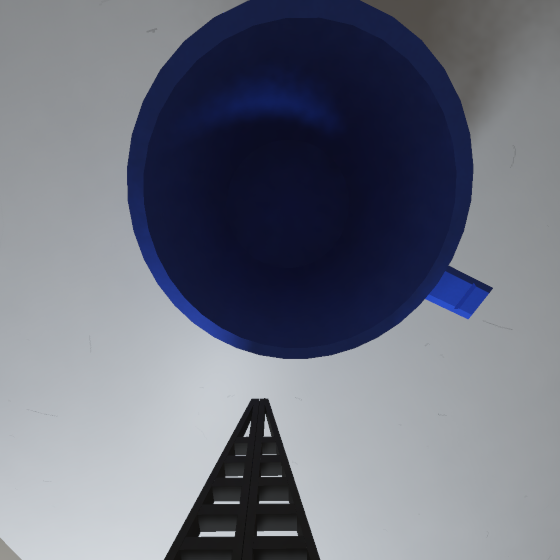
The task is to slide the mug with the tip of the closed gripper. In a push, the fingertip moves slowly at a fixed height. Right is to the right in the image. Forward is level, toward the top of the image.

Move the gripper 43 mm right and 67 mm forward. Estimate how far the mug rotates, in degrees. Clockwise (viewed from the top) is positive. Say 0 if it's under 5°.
-29

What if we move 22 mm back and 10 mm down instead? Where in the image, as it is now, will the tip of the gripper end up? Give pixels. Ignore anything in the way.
[263, 421]

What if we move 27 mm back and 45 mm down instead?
[267, 378]

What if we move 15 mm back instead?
[262, 430]

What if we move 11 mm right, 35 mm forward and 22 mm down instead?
[285, 302]

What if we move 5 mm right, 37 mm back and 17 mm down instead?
[274, 432]

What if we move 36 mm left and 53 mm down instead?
[209, 334]

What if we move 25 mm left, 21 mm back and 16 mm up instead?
[190, 483]
